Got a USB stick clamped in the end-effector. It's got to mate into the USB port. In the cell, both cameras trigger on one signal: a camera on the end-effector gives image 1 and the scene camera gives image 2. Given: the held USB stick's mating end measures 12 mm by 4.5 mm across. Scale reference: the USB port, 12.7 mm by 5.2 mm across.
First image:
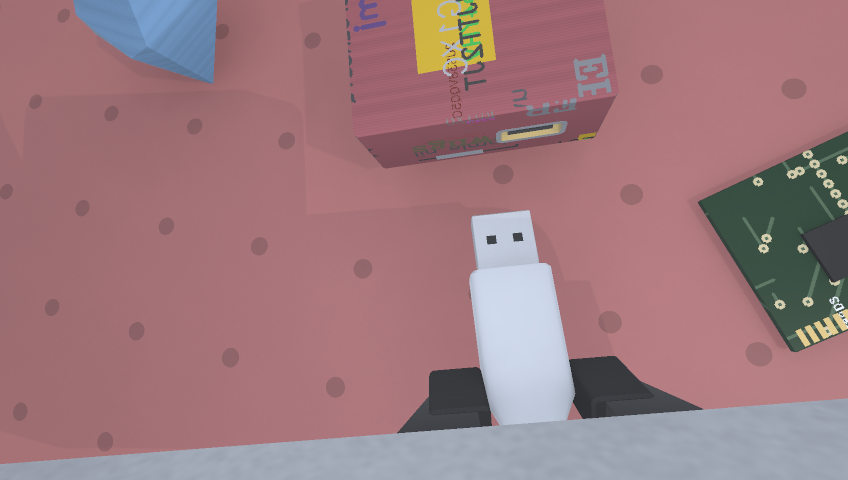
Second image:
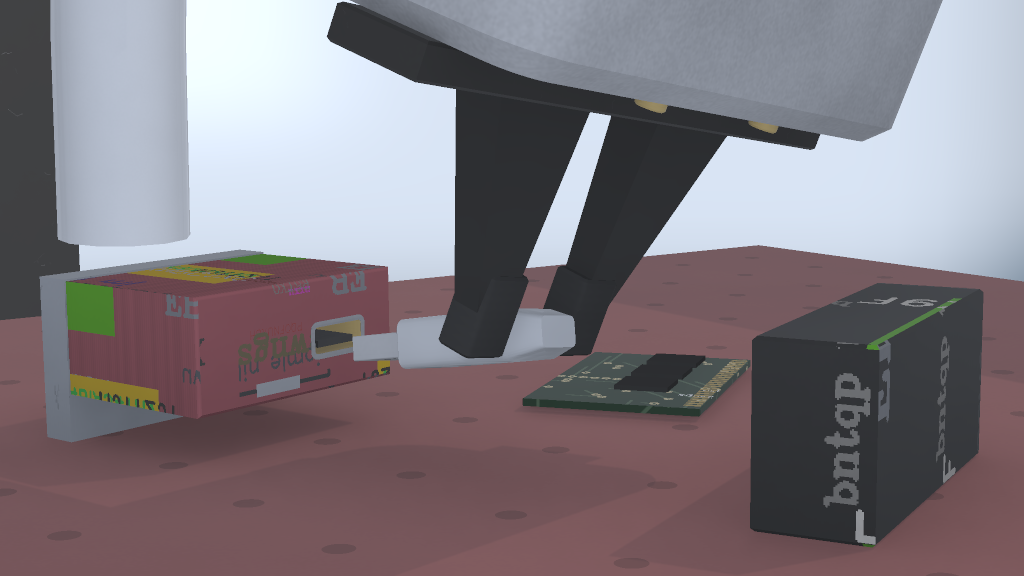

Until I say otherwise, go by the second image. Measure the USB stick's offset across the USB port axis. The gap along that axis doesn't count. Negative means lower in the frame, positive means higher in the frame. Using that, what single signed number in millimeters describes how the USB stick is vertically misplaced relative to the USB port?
-1 mm

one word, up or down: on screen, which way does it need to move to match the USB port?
up

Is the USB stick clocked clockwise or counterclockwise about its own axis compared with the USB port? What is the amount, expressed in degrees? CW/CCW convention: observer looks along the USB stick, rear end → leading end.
8 degrees clockwise

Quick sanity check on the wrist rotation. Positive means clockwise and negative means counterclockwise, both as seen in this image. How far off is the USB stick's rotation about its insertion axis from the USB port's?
8°

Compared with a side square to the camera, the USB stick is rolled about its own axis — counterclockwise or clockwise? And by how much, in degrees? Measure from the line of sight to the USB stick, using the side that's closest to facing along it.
3 degrees clockwise

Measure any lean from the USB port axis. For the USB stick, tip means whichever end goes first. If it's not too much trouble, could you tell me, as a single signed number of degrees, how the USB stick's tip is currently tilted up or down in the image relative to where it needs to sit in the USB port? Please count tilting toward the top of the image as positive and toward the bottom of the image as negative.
-10°

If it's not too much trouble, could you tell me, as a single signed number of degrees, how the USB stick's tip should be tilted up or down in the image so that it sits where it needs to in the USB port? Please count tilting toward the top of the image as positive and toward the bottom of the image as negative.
+10°

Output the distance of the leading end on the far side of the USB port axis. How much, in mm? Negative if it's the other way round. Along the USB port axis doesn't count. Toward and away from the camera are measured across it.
-9

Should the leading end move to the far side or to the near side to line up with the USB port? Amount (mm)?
9 mm to the far side
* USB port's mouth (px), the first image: [530, 132]
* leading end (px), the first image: [499, 216]
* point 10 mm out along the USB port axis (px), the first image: [536, 177]
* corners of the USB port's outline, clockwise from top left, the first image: [500, 132], [562, 122], [559, 132], [501, 141]
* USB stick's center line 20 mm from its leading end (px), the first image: [514, 311]
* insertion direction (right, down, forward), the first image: [-0.09, -0.98, 0.16]
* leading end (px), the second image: [374, 348]
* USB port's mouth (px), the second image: [338, 336]
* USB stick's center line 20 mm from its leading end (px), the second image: [458, 340]
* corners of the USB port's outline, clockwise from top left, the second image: [314, 328], [360, 319], [361, 345], [315, 354]
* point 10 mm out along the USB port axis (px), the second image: [376, 341]
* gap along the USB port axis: 18 mm
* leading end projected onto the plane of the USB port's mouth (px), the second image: [306, 338]
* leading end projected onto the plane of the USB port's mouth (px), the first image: [490, 137]
